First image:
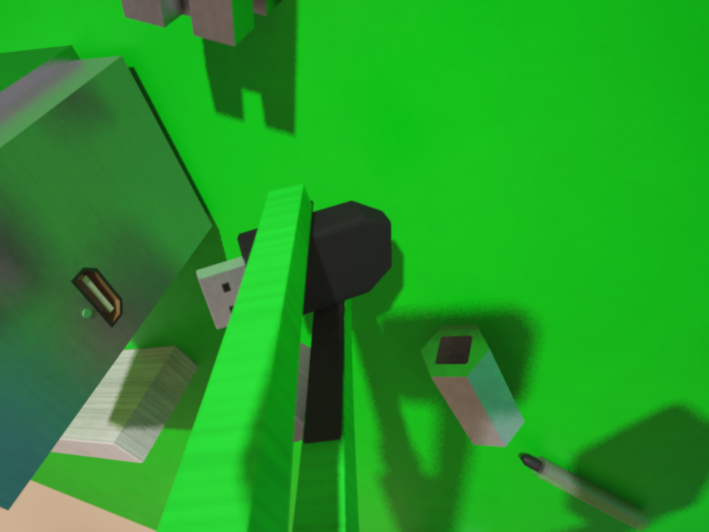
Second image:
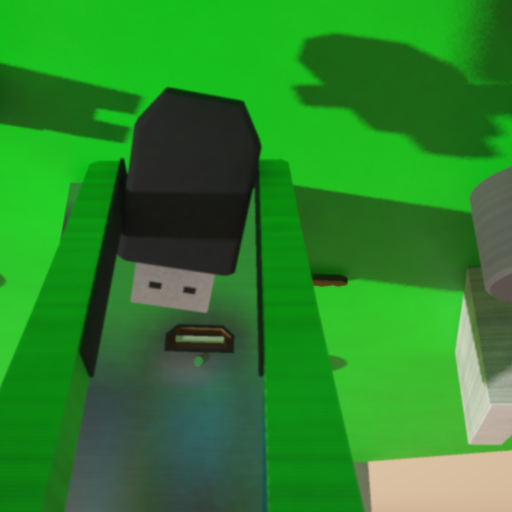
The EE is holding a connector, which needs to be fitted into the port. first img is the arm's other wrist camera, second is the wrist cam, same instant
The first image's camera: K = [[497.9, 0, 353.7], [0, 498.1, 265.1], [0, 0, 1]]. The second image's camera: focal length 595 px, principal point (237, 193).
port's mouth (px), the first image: (101, 294)
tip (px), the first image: (205, 298)
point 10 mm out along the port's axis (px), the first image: (136, 299)
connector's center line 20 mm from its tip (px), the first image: (303, 266)
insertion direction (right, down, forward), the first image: [-0.93, -0.07, 0.35]
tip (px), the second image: (169, 301)
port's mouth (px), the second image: (199, 338)
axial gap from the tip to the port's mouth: 30.9 mm
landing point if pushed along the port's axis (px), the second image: (179, 342)
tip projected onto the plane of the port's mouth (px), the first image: (86, 284)
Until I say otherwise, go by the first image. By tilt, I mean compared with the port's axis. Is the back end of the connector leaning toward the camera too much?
No
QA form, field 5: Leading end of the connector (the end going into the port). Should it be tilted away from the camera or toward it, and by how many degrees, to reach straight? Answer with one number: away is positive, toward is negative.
34°
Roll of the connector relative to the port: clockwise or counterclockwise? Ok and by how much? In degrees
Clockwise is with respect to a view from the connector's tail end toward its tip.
2° clockwise
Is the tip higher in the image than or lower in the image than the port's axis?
higher
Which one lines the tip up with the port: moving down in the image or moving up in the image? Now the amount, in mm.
1.9 mm down
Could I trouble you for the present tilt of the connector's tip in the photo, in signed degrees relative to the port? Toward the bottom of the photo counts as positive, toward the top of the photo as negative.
+26°
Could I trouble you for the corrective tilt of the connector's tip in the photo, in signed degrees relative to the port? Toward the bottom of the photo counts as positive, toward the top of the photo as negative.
-26°
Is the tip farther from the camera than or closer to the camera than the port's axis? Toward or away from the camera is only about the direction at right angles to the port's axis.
closer
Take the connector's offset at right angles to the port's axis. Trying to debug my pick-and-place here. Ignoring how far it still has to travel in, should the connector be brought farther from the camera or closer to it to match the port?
Farther
